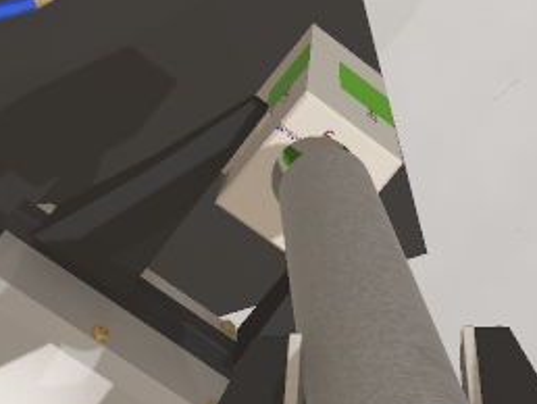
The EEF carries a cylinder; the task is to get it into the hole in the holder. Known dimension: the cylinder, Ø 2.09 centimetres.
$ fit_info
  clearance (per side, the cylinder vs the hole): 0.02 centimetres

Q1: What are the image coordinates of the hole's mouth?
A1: [315, 178]

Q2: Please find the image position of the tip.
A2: [325, 189]

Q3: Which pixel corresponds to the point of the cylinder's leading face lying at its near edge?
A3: [326, 153]

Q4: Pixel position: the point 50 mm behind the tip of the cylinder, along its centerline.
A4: [354, 297]

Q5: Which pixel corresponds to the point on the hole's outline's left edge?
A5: [271, 178]

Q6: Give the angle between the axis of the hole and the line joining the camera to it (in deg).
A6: 21 deg

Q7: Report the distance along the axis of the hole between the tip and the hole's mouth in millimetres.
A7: 16.2 mm

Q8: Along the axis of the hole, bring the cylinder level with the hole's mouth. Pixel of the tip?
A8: [325, 164]

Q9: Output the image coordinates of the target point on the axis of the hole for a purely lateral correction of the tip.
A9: [314, 205]

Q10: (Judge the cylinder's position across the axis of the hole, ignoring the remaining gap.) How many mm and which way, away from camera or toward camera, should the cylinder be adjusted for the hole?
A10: 3.6 mm away from the camera.

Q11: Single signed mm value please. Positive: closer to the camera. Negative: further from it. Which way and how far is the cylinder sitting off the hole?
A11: 3.6

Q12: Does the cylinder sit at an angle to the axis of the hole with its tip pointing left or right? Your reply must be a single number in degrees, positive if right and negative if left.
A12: -6

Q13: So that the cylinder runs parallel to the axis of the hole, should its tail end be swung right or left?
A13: Left
